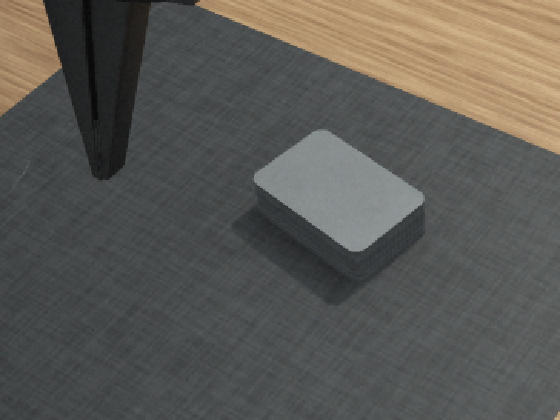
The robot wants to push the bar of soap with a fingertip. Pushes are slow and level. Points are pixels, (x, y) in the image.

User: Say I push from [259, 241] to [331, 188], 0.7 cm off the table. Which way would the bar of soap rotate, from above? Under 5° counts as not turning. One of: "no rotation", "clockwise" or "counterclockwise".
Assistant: clockwise
